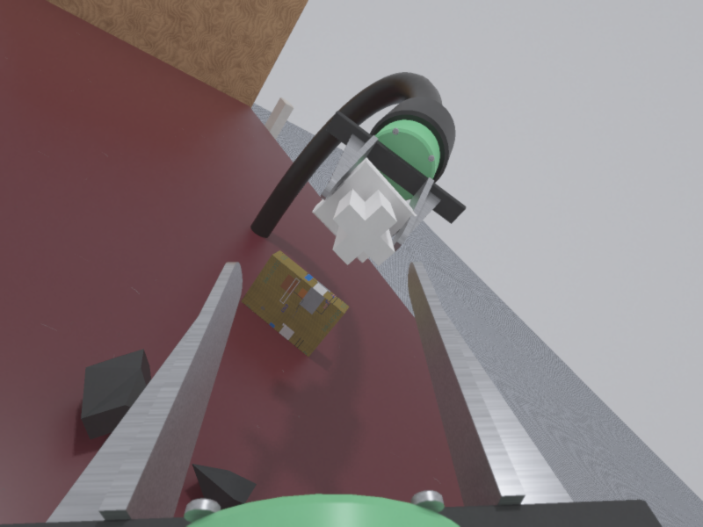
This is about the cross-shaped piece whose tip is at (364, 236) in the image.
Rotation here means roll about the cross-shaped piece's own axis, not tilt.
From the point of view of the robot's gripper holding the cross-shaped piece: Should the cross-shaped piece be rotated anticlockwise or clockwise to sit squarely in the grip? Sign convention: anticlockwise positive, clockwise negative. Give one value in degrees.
-12
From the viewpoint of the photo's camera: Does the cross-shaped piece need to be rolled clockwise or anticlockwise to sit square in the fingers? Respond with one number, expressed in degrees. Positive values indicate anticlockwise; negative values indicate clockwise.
+12
